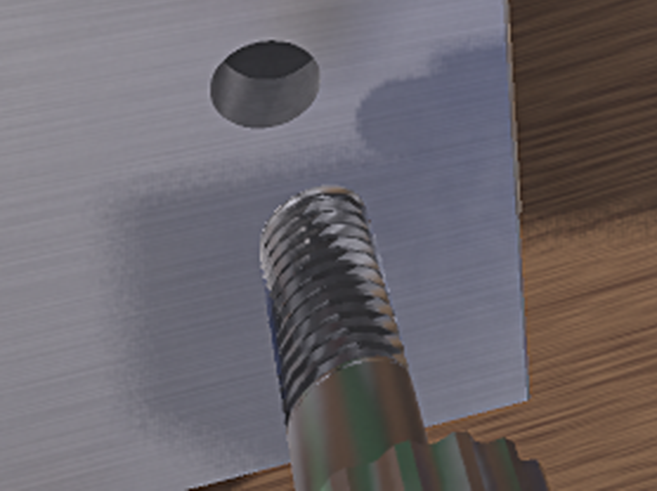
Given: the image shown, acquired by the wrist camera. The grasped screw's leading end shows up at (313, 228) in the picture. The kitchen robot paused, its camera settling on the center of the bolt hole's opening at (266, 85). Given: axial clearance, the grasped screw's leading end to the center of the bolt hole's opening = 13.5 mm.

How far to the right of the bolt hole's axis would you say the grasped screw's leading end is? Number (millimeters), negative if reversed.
+5.5

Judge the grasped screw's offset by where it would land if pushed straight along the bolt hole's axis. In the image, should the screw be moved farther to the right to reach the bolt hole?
No

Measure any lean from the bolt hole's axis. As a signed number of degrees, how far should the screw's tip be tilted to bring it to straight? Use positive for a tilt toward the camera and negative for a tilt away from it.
+3°

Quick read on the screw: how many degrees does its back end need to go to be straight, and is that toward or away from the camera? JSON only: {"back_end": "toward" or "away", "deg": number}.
{"back_end": "away", "deg": 3}

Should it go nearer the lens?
Yes

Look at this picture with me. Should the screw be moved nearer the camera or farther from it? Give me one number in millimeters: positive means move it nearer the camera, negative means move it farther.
+4.9 mm

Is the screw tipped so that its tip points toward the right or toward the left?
Its tip points toward the left.

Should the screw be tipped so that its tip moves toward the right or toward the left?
Its tip should move toward the right.
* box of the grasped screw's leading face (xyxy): [259, 183, 365, 273]
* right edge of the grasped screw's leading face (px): (365, 216)
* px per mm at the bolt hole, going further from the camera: 8.2
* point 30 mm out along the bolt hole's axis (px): (236, 359)
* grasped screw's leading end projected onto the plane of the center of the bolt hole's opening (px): (318, 121)
